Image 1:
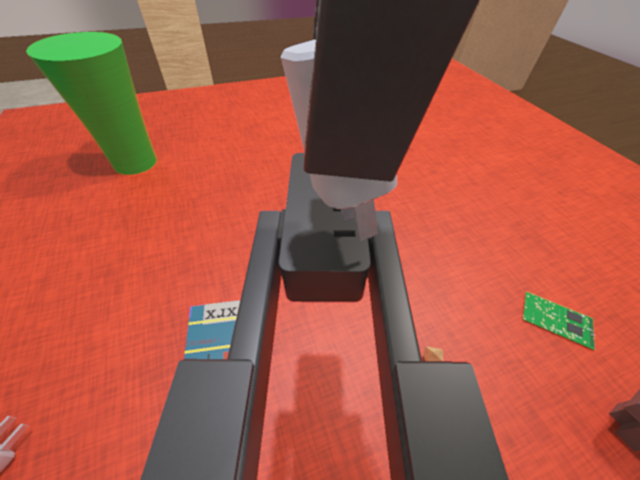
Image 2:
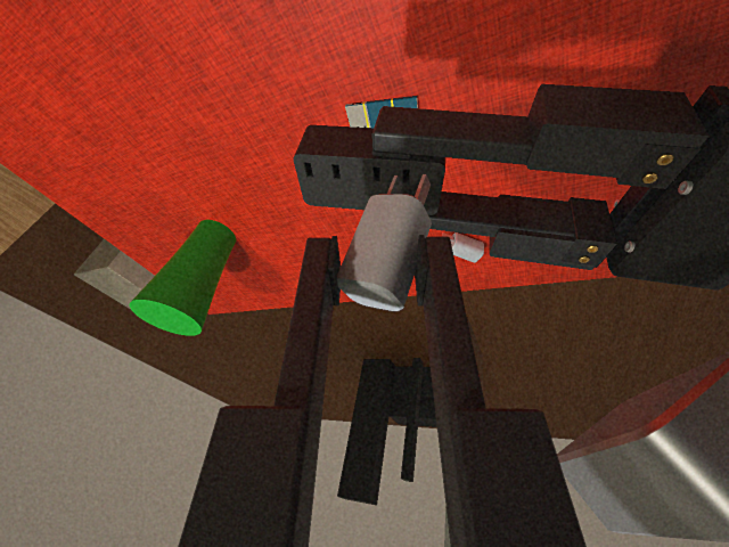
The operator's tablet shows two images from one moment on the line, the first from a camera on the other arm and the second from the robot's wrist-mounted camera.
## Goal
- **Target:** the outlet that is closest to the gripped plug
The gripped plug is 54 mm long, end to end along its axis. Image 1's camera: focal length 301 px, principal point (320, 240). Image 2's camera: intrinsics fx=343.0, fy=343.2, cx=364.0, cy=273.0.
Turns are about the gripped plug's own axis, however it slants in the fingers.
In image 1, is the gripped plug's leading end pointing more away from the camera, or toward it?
Away
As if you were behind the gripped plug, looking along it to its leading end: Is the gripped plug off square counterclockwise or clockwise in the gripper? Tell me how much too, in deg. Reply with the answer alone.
25° counterclockwise
